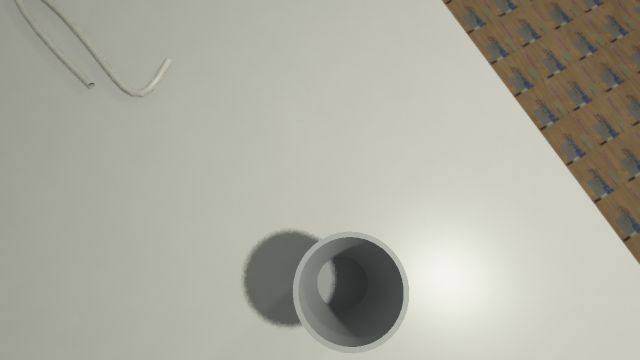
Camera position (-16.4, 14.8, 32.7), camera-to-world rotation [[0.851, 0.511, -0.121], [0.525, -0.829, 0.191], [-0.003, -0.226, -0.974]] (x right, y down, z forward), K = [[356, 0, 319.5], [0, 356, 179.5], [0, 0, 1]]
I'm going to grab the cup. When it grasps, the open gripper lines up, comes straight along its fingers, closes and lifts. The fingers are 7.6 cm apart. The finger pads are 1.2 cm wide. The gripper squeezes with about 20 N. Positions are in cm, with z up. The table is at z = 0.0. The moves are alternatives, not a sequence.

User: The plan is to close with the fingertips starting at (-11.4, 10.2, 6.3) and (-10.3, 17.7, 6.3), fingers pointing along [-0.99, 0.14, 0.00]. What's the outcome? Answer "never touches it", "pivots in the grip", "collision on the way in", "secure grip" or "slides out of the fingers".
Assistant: slides out of the fingers

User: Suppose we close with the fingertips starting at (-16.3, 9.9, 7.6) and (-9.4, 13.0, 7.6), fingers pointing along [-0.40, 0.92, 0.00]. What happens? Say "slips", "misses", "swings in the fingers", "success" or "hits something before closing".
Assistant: slips
